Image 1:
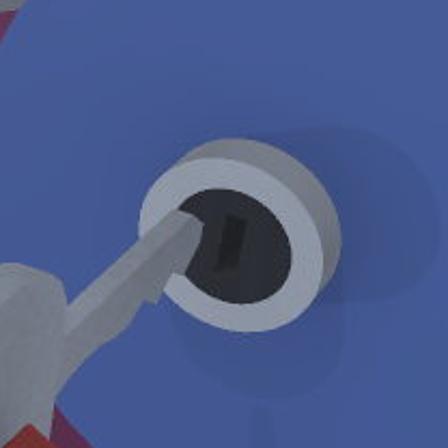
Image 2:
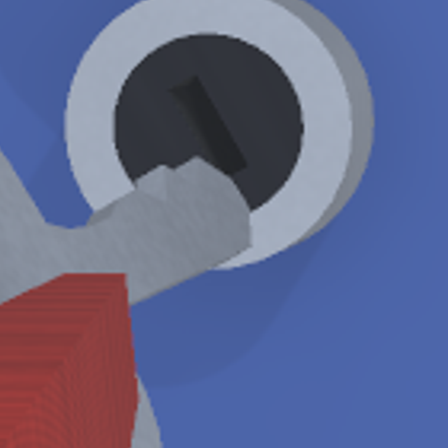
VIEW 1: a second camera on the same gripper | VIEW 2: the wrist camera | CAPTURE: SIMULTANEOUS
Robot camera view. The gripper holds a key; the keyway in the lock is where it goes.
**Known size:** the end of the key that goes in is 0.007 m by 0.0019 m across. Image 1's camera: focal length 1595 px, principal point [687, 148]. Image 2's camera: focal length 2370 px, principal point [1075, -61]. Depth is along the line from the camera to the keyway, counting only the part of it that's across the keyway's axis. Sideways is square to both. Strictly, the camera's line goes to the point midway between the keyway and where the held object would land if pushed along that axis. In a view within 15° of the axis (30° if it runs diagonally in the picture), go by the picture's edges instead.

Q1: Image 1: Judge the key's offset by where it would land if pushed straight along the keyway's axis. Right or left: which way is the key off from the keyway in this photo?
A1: It's off to the left.

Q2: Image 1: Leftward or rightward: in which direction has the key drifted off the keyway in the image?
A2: Leftward

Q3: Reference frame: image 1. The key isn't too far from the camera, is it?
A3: No, it isn't.

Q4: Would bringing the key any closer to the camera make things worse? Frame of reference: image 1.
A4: Yes

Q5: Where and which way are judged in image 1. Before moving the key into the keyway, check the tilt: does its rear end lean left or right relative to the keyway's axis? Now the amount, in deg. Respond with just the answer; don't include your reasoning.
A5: 0°

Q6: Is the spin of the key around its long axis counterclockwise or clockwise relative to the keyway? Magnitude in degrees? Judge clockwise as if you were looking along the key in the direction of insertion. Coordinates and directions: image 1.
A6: counterclockwise, 1°

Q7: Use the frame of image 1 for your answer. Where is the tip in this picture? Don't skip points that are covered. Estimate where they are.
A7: [192, 229]

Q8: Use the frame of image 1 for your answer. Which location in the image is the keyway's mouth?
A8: [230, 247]

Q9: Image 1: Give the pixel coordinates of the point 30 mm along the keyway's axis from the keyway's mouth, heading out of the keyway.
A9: [79, 405]

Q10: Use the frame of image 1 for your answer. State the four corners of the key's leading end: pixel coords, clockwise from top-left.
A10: [184, 216], [203, 223], [200, 242], [180, 235]

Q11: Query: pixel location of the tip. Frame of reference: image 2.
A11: [227, 200]

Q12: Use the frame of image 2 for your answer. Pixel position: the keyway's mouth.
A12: [208, 127]

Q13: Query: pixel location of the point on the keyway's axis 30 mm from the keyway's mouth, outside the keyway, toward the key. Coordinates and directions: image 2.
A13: [10, 186]

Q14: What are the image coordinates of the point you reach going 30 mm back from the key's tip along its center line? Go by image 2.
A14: [22, 281]

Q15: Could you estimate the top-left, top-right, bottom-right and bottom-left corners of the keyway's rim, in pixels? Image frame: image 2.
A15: [167, 89], [196, 73], [249, 165], [220, 181]

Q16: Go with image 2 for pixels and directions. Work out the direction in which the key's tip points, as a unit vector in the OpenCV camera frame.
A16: [0.00, -0.03, 1.00]

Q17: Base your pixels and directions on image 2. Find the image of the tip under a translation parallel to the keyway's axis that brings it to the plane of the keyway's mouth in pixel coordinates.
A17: [267, 185]

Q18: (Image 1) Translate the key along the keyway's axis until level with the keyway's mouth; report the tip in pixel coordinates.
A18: [225, 196]

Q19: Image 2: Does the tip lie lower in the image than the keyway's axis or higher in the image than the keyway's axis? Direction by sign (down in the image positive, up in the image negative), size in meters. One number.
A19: 0.0050

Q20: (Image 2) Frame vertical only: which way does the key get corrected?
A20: Toward the top
